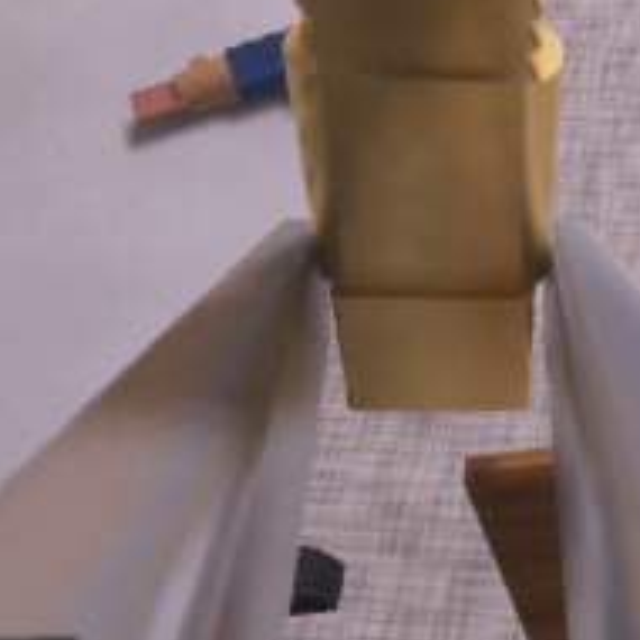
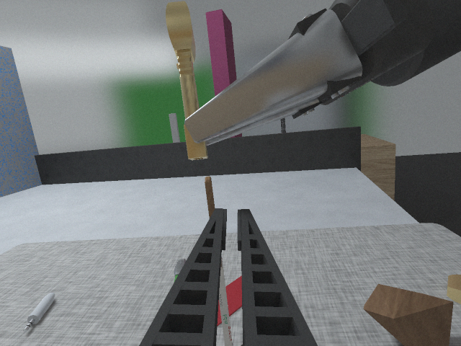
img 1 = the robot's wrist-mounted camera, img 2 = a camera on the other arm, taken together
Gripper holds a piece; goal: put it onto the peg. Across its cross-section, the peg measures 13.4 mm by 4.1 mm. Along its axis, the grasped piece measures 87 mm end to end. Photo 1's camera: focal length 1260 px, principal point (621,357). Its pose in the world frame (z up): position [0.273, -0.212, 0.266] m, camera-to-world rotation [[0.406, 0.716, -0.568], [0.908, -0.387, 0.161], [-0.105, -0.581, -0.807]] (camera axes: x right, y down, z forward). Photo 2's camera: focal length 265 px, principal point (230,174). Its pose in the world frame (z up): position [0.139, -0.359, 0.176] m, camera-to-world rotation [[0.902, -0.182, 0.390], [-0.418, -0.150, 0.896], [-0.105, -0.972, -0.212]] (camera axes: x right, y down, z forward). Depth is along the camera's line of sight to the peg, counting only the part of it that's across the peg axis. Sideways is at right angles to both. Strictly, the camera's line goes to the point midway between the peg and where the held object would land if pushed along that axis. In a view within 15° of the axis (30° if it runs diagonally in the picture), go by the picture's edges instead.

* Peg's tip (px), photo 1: (517,459)
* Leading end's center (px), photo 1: (440,373)
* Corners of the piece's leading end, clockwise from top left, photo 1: (353,336), (528,337), (529,412), (346,411)
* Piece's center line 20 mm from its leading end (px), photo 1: (434,254)
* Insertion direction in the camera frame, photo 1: [0.10, 0.58, 0.81]
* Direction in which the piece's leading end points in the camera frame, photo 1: [-0.09, 0.60, 0.79]
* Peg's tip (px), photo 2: (207,178)
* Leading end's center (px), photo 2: (198,158)
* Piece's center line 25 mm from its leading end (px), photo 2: (193,116)
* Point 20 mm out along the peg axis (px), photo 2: (203,146)
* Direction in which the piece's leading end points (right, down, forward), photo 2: [0.13, 0.99, 0.02]
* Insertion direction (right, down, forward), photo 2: [0.10, 0.97, 0.21]
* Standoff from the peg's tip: 13.9 mm
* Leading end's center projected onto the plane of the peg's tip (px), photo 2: (201,181)
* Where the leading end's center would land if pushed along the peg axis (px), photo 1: (465,439)

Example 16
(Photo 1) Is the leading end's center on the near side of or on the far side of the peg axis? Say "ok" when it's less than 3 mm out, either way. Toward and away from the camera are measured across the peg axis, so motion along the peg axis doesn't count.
Far side

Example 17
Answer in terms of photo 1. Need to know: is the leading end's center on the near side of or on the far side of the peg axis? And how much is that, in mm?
Far side, 5.4 mm

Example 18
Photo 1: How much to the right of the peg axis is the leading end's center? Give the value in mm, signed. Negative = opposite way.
-5.0

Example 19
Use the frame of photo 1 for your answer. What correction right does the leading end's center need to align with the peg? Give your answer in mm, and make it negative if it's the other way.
5.0

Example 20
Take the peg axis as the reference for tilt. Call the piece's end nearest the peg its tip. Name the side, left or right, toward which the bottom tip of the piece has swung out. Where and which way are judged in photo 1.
left

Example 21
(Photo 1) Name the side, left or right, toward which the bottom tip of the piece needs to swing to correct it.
right

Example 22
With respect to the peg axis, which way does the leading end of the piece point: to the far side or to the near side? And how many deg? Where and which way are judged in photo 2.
Near side, 11°

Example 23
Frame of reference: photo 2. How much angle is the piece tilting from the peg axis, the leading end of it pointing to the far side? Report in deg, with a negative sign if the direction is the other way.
-11
